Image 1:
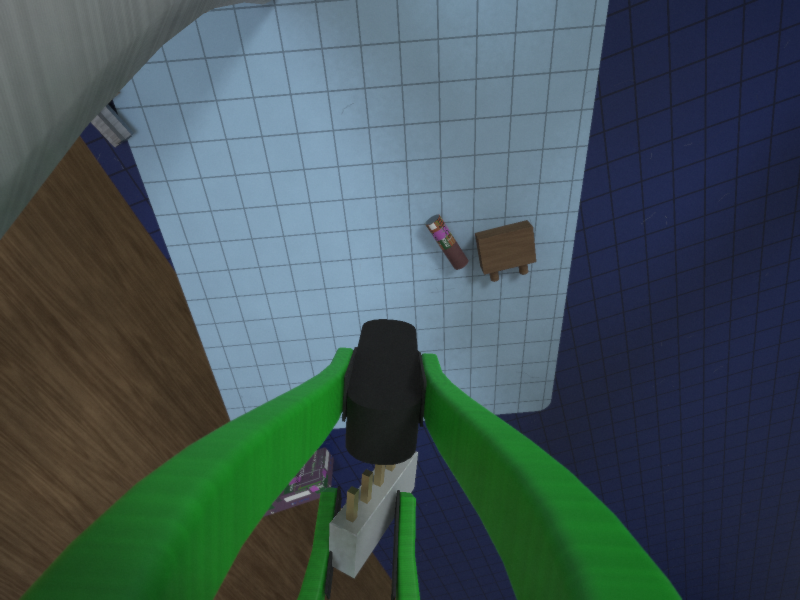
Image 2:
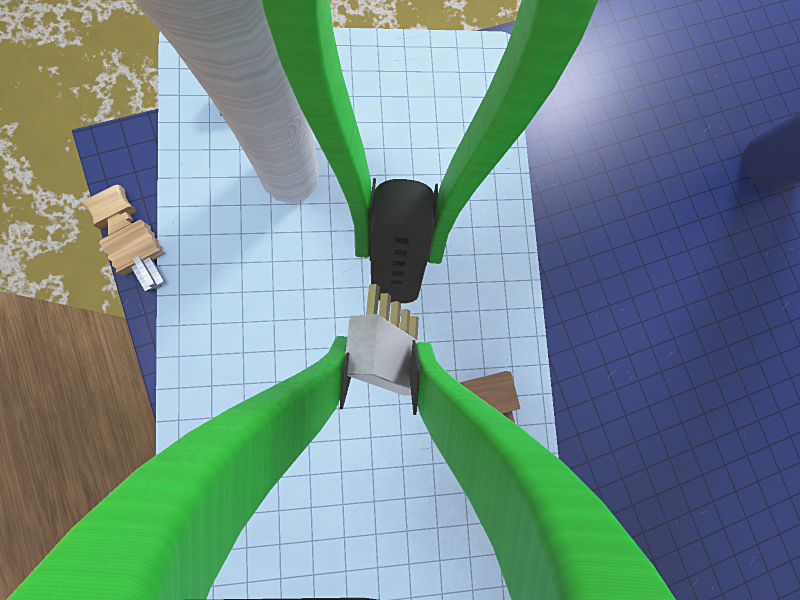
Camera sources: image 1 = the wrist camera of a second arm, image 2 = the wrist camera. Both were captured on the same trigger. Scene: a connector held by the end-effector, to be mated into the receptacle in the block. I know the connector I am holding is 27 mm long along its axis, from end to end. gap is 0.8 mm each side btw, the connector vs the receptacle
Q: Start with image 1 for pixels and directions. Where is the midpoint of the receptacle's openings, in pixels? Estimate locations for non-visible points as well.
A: (384, 411)
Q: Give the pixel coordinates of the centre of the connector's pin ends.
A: (380, 457)
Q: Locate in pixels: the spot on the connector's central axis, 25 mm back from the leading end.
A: (376, 518)
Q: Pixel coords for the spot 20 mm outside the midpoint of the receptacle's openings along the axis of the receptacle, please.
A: (380, 466)
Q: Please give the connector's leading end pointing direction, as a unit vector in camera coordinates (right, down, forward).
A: [0.08, -0.93, -0.36]
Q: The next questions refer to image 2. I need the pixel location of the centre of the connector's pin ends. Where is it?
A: (396, 302)
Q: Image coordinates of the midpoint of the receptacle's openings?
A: (399, 264)
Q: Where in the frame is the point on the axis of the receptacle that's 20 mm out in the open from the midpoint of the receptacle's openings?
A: (394, 319)
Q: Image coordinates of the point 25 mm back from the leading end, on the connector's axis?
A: (390, 380)
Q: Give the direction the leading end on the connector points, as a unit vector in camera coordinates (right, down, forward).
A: [0.07, -0.95, 0.31]
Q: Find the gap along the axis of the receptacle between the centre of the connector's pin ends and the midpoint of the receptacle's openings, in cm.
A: 1.5 cm
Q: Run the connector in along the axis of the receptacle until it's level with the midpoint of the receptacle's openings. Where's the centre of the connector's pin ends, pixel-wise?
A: (399, 261)
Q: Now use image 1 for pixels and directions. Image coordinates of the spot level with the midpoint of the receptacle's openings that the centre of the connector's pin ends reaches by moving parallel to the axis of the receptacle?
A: (383, 415)
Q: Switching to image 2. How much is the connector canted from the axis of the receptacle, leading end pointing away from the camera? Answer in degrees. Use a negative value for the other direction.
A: -3
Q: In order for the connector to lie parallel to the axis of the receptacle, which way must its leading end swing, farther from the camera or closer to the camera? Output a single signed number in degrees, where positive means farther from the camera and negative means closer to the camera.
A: 3
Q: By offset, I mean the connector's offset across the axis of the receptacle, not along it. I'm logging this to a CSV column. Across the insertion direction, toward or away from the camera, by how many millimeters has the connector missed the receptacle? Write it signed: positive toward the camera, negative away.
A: 2
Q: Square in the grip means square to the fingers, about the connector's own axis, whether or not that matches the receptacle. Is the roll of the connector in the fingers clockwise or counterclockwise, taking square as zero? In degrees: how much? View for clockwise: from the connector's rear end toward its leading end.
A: Counterclockwise, 26°
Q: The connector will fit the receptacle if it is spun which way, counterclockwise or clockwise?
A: clockwise
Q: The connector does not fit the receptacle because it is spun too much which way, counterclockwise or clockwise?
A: counterclockwise
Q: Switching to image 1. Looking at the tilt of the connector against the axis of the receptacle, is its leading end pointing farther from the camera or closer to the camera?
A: Closer
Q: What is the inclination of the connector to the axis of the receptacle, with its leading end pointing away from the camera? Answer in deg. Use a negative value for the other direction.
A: -3
